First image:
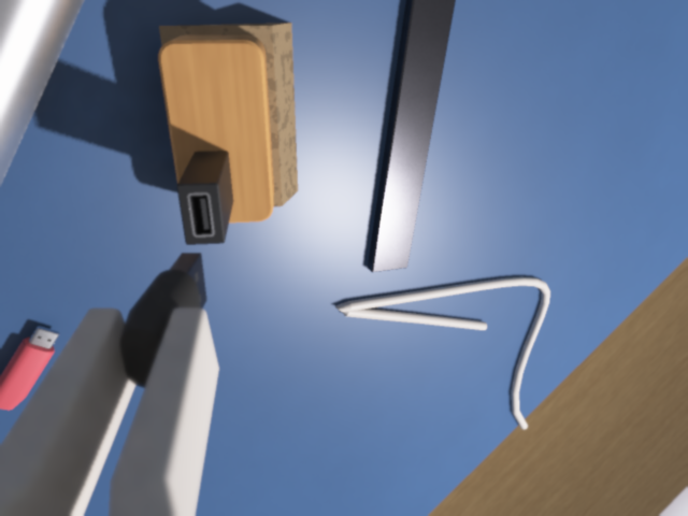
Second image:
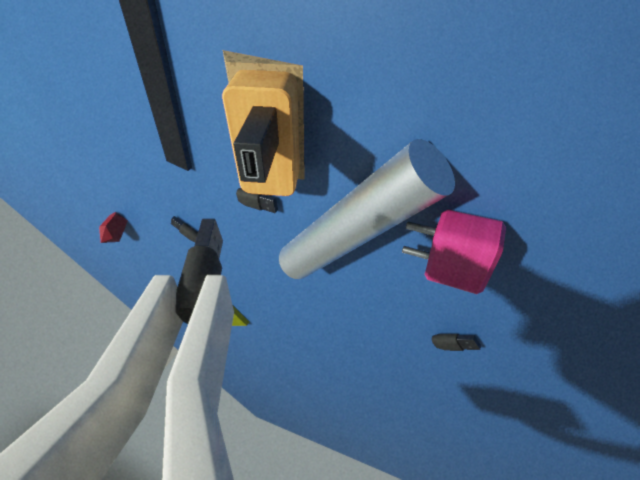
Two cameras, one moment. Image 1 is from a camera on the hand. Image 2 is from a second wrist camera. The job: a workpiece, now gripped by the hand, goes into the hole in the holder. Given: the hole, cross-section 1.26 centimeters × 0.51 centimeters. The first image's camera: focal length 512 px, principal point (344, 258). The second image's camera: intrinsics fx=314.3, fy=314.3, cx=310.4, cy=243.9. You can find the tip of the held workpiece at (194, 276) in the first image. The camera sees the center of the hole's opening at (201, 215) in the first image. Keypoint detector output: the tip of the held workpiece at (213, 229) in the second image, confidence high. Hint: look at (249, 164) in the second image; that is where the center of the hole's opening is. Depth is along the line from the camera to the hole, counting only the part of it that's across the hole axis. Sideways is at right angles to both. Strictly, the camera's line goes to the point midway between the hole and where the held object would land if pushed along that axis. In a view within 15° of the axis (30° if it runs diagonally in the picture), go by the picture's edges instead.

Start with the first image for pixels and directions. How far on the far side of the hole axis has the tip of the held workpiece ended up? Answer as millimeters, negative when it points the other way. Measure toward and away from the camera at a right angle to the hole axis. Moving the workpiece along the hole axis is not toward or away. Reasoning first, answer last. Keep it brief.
The first image: tip at (194, 276), hole at (201, 215)
The second image: tip at (213, 229), hole at (249, 164)
Let g be the gap along the axis, d the offset away from the first image's camera, and s the offset to the right in the first image
s ≈ 3.0 mm
In the first image it looks 13.5 mm out along the axis: 0.41 g + 0.91 d - 0.02 s = 13.5
In the second image it looks 25.3 mm out along the axis: 0.61 g - 0.79 d + 0.05 s = 25.3
Solving: g = 38.2 mm, d = -2.3 mm
Final answer: -2.3
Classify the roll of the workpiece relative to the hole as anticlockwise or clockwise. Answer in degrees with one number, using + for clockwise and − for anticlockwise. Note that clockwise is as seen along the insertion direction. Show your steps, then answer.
Across its tip, its midline runs from (184, 276) to (204, 276)
Matched to the hole, that would run from (184, 276) to (204, 276)
So it's rolled about 0°
Final answer: 0
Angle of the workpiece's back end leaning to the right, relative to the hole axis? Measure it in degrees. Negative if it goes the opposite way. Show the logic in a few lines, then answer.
Tip at (194, 276)
30 mm back along its center line: (147, 352)
If it were straight, that would be at (169, 363)
The difference has a component of 24.2 px to the left
At about 6.1 px/mm, that's 24.2 / 6.1 = 4.0 mm
Its back end leans asin(4.0 / 30) = 8° that way, so its tip points to the right
Final answer: -8
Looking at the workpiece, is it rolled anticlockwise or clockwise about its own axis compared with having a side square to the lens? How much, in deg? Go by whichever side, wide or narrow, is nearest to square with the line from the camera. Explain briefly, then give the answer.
Across its tip, its midline runs from (184, 276) to (204, 276)
Square to the camera, that would run from (185, 271) to (203, 282)
So it's rolled about 34° anticlockwise
Final answer: 34 degrees anticlockwise
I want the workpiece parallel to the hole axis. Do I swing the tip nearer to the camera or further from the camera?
Nearer
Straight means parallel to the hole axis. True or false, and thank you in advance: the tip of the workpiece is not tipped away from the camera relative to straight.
False
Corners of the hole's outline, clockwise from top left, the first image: (189, 195), (207, 194), (212, 234), (195, 235)
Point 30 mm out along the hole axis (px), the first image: (184, 264)
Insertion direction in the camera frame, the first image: [-0.11, -0.46, 0.88]
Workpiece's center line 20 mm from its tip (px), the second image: (200, 280)
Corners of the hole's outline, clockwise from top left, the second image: (241, 150), (253, 151), (257, 177), (246, 176)
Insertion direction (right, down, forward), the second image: [0.11, -0.74, 0.66]
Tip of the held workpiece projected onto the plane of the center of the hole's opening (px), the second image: (241, 165)
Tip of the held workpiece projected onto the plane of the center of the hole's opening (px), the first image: (213, 211)
